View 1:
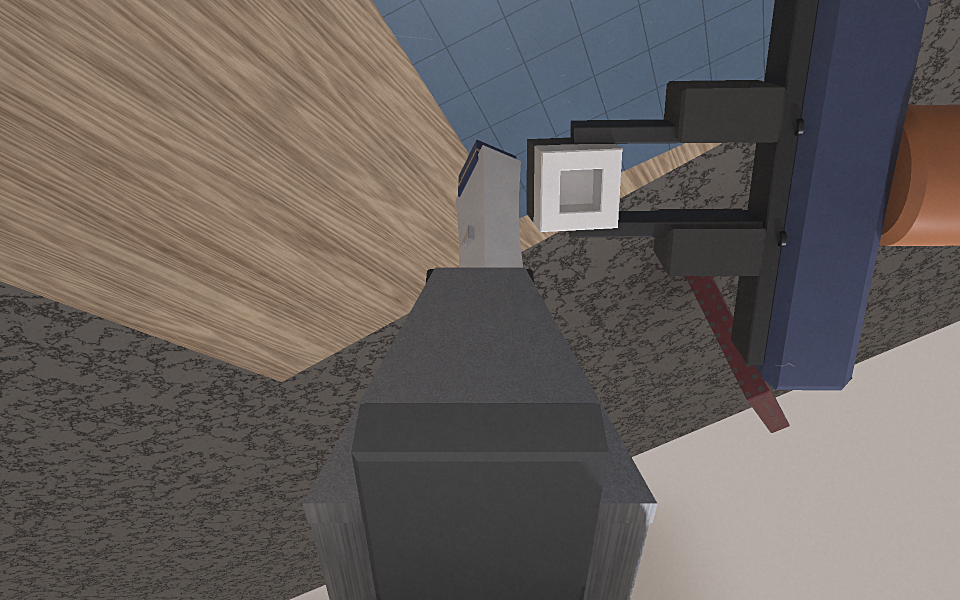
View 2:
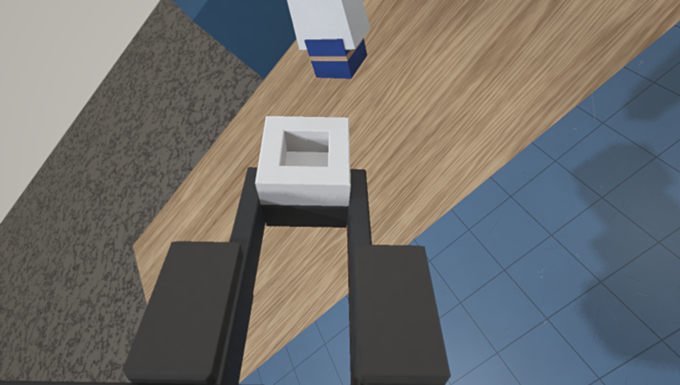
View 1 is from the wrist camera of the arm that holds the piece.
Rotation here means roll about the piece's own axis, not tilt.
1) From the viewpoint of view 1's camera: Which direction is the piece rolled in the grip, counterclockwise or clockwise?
clockwise
